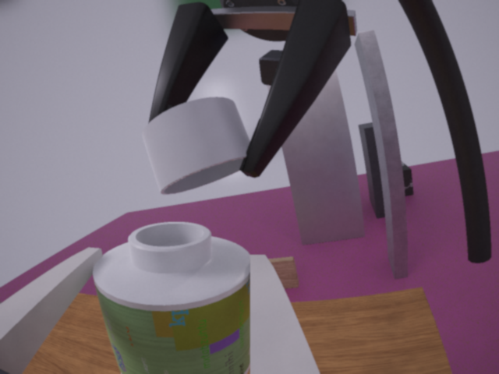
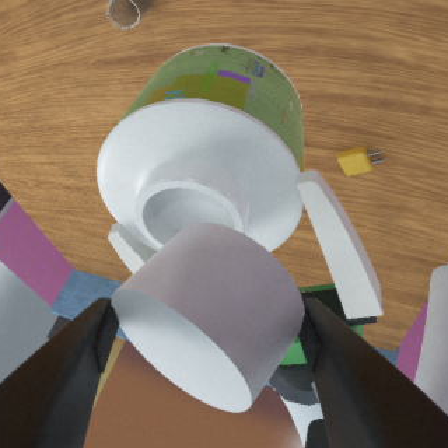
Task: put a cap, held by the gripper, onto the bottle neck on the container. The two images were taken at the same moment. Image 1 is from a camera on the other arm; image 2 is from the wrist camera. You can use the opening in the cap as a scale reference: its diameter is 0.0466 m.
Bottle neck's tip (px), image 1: (169, 233)
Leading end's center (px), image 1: (209, 176)
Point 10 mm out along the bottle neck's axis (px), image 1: (168, 215)
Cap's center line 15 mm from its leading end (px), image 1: (198, 148)
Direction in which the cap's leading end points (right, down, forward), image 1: [0.36, 0.93, -0.07]
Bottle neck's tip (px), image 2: (187, 224)
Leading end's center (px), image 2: (234, 287)
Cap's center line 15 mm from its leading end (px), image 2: (207, 320)
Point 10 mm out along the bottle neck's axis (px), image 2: (181, 243)
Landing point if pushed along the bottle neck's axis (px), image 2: (246, 219)
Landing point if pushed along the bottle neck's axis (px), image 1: (211, 237)

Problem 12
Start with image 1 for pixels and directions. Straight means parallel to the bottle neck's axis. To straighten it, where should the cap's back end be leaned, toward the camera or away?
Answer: It should be leaned toward the camera.

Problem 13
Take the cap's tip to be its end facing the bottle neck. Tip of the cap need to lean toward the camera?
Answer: No

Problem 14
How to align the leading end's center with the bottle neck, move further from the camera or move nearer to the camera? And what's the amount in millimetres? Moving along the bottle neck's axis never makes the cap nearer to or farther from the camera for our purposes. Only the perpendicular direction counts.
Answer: Further, 9.1 mm

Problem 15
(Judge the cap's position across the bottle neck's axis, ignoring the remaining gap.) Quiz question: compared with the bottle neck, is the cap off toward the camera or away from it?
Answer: Toward it
